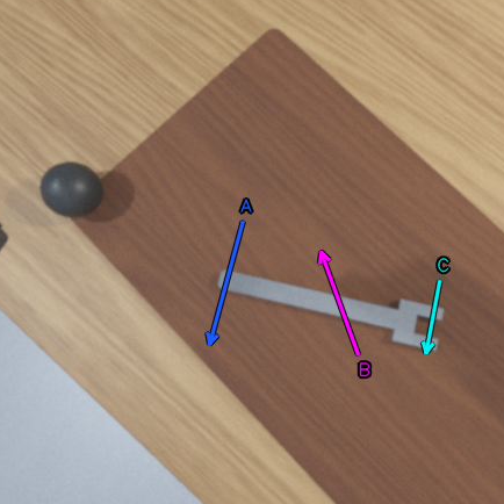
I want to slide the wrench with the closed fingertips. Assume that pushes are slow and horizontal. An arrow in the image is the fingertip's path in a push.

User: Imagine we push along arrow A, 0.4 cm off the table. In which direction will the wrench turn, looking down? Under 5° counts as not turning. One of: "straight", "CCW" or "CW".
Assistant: CCW
